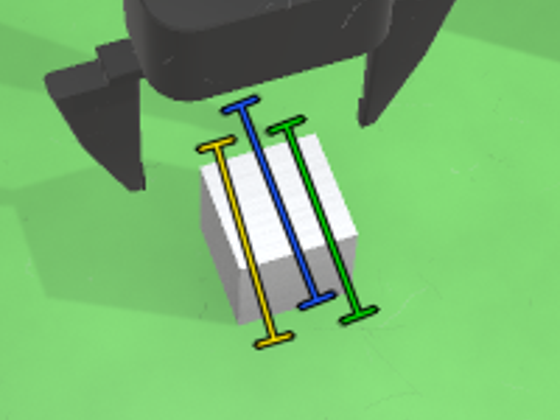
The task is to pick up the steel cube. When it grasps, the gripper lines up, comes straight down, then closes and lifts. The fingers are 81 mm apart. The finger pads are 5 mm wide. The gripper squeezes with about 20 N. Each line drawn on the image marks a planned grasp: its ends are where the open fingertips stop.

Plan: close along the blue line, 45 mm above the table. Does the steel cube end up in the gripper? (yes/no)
no
